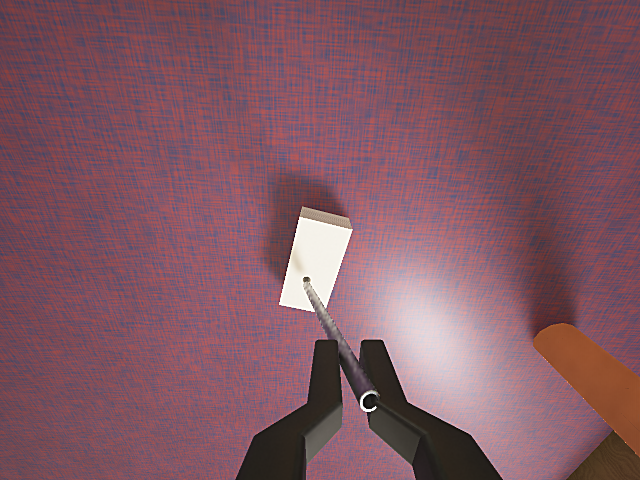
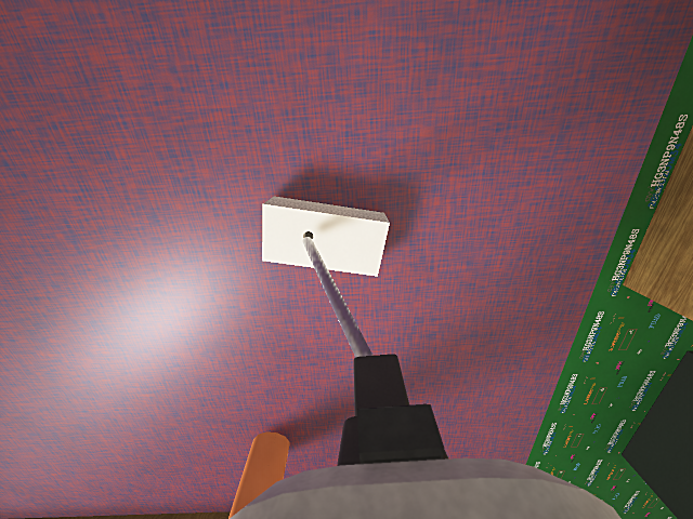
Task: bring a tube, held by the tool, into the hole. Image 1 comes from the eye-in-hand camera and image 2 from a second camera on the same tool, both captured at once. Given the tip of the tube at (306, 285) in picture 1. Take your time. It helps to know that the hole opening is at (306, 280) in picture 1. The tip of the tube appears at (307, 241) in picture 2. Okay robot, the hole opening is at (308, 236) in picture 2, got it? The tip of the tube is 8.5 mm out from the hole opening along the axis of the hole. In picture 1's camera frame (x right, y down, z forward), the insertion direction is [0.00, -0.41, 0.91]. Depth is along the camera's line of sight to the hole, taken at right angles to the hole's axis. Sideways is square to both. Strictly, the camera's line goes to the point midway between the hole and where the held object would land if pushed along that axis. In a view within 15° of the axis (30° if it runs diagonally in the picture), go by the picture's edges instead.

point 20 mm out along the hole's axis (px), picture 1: (305, 293)
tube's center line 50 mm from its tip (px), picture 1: (317, 304)
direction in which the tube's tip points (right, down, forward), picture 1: [-0.20, -0.07, 0.98]
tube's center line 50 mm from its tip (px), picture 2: (328, 283)
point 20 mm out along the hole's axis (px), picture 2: (304, 245)
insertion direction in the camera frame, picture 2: [0.00, -0.41, 0.91]
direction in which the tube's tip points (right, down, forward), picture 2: [-0.36, -0.53, 0.77]
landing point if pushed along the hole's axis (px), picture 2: (308, 237)
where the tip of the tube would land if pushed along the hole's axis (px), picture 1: (307, 279)
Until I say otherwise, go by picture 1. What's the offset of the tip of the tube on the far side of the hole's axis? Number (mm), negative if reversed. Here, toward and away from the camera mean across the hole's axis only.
-0.2
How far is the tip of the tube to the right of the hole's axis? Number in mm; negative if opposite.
0.7
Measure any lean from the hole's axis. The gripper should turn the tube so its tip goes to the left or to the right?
So the tip goes to the right.
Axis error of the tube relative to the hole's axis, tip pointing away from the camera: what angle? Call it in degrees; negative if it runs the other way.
21
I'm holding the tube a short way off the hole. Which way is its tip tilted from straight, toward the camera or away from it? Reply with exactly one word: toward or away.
away
